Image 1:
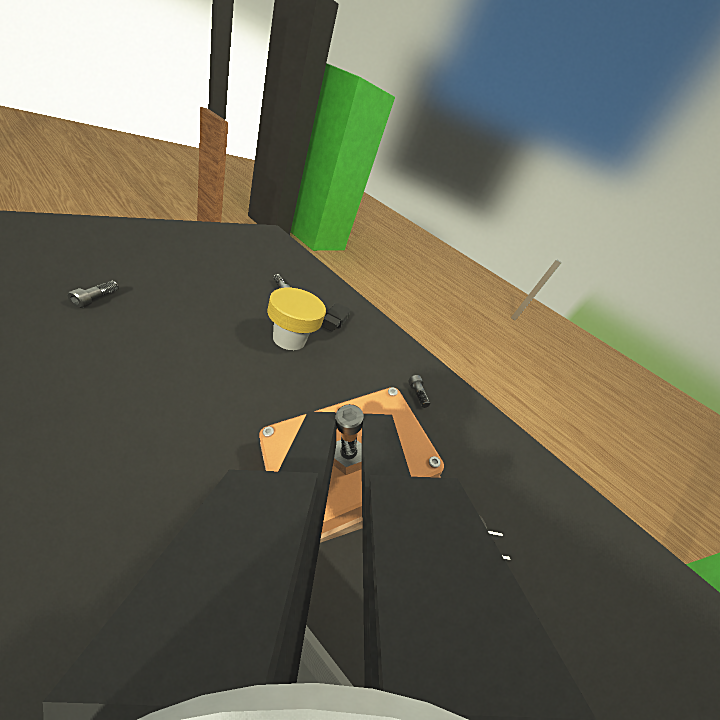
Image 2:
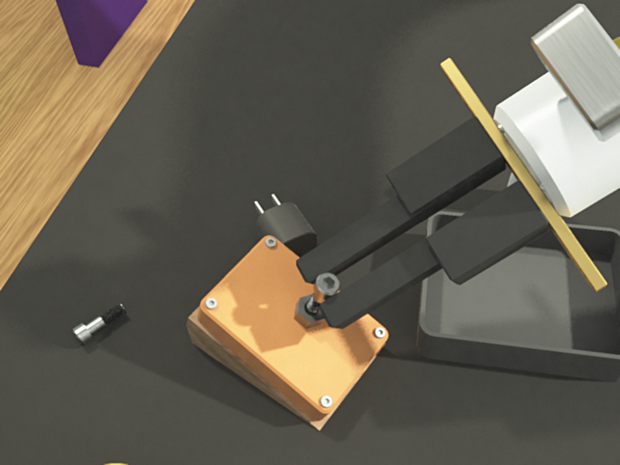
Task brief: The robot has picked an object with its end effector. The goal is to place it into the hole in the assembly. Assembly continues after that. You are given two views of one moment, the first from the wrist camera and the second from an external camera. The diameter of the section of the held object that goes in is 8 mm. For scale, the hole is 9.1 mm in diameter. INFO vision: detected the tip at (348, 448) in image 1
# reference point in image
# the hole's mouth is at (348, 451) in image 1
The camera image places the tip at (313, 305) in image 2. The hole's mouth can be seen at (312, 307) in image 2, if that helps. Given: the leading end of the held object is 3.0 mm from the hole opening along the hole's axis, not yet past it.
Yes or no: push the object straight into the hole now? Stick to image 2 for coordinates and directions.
Yes. It's lined up and straight, so guide it straight in.
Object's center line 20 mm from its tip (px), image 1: (349, 428)
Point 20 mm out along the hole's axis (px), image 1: (349, 431)
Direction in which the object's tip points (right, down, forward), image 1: [-0.04, 0.68, 0.73]
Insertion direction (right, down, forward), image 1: [-0.04, 0.68, 0.73]
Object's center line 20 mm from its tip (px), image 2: (322, 291)
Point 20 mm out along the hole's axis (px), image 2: (321, 294)
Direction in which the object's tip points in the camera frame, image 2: [-0.23, 0.45, 0.86]
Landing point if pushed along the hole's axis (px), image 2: (312, 307)
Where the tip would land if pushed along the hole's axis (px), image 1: (348, 451)

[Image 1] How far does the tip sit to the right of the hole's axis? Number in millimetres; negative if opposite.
0.0

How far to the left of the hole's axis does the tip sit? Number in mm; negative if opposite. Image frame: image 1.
0.0

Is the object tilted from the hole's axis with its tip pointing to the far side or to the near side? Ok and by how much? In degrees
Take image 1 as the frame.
0°

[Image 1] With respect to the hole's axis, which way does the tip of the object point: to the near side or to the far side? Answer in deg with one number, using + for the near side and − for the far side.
0
